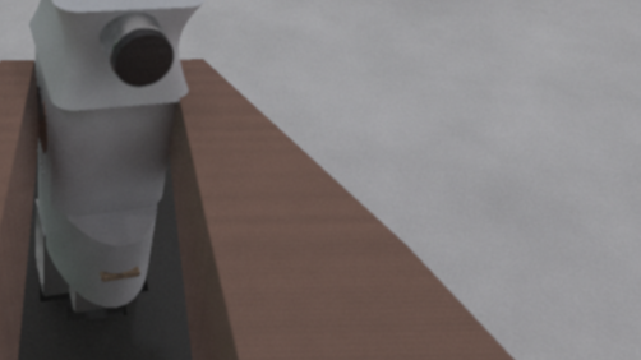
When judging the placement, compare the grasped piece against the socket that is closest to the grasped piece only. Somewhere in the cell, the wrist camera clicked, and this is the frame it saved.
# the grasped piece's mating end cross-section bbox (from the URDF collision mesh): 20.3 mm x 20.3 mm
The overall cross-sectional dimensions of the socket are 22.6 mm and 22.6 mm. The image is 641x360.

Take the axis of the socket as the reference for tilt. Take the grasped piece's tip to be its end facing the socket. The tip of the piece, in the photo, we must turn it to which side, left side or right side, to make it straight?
right
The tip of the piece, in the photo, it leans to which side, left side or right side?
left
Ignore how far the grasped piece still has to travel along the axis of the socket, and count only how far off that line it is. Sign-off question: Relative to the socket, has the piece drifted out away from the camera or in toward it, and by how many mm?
In toward the camera, 1.5 mm
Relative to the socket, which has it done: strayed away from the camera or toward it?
toward
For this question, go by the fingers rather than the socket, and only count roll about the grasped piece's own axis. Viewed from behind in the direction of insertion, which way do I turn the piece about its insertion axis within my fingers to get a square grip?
Clockwise
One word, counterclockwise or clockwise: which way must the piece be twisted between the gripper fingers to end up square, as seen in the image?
clockwise
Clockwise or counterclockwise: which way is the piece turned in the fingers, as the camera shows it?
counterclockwise
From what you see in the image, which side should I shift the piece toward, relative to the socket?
The right
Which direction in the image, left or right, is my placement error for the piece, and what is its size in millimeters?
Left, 1.0 mm
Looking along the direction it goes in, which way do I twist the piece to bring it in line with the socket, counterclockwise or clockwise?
Twist it 7° clockwise.
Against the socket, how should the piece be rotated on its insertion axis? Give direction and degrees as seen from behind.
Clockwise 7°
